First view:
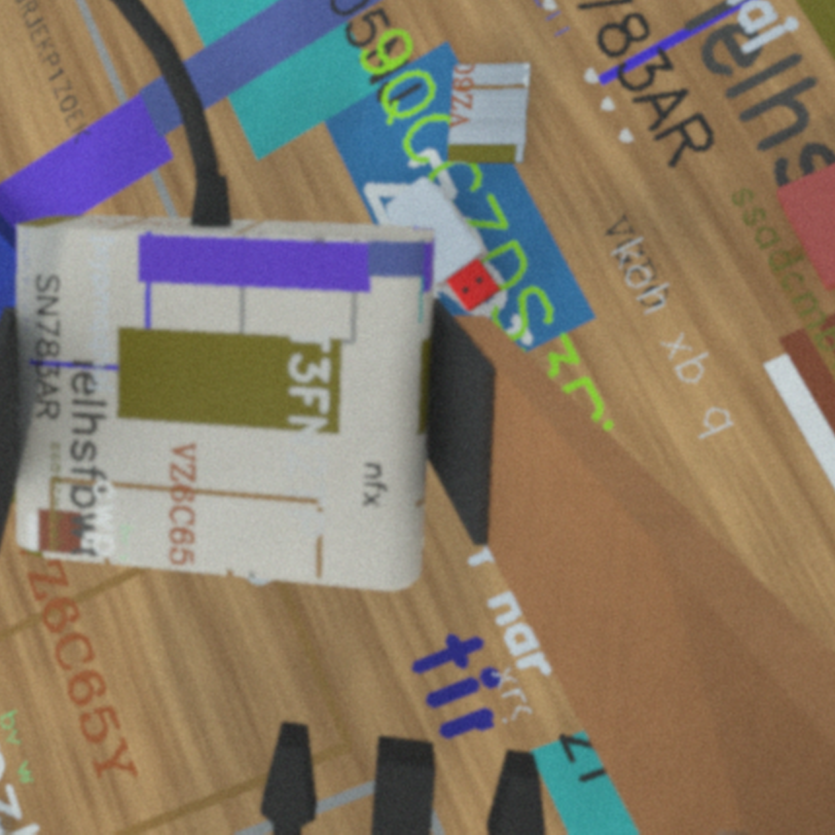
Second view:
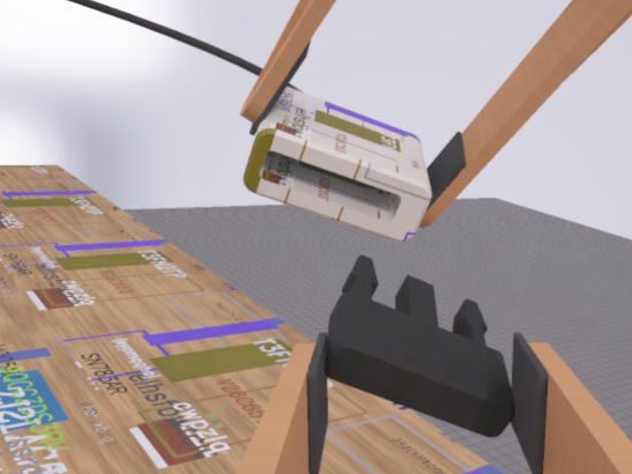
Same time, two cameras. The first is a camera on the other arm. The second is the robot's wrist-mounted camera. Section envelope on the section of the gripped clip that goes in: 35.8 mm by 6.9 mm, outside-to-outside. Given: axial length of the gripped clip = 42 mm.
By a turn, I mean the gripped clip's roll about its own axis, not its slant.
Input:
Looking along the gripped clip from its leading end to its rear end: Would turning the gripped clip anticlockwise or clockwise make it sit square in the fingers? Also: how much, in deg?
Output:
clockwise, 25°
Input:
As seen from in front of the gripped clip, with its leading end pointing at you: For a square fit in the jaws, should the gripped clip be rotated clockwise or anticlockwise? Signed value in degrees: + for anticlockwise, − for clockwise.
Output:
-25
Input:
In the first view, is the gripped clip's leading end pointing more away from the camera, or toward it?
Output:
toward
